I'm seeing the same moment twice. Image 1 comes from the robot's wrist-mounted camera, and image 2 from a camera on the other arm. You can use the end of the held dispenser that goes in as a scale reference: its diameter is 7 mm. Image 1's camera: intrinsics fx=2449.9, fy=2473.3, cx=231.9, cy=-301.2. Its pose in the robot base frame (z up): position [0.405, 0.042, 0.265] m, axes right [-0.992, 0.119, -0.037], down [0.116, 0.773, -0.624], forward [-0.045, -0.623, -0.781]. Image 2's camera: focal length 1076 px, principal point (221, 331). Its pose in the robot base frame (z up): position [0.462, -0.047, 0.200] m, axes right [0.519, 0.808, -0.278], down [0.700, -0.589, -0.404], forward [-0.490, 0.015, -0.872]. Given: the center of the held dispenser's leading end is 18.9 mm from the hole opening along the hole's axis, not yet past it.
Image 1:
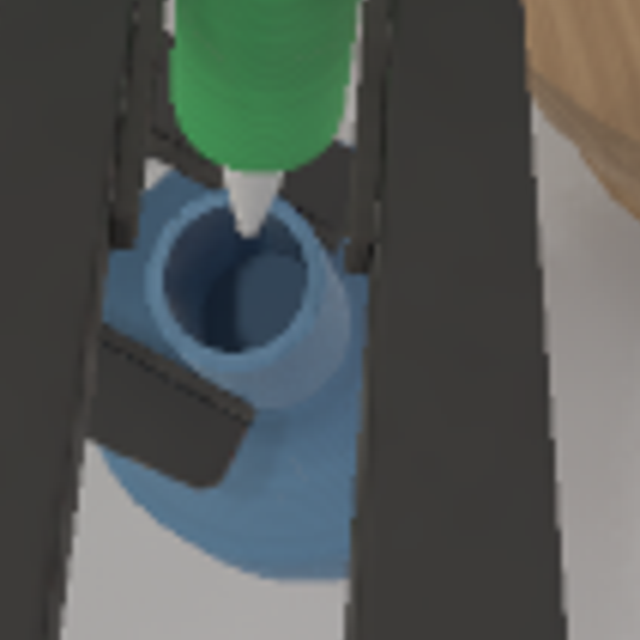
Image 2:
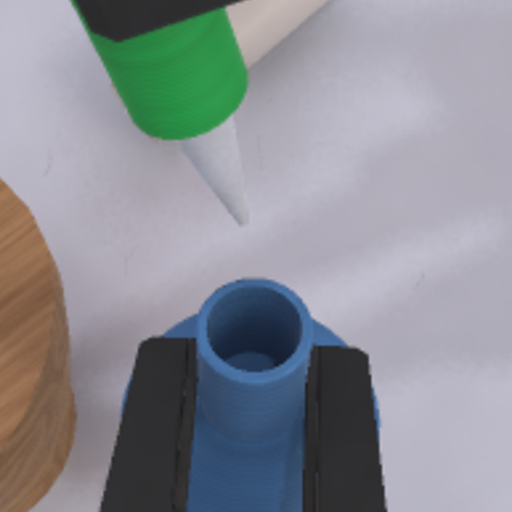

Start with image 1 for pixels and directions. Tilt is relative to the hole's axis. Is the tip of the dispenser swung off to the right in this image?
No.

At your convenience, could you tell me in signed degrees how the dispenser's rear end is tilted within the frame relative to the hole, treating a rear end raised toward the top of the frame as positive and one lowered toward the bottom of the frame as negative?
+11.8°

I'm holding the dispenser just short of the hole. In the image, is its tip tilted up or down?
Down
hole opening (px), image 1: (235, 277)
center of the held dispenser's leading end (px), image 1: (248, 225)
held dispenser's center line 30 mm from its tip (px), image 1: (265, 20)
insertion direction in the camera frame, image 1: [0.14, 0.40, 0.90]
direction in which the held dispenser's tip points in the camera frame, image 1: [-0.03, 0.58, 0.81]
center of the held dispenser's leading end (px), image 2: (243, 220)
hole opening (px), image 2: (254, 328)
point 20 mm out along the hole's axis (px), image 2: (258, 242)
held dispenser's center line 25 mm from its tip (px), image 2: (171, 53)
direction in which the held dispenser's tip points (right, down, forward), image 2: [0.26, 0.48, 0.84]
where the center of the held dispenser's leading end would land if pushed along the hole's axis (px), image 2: (241, 303)
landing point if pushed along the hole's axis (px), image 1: (281, 277)

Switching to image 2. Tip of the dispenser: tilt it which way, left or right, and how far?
14.9° to the left

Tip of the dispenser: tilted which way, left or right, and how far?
14.9° to the right
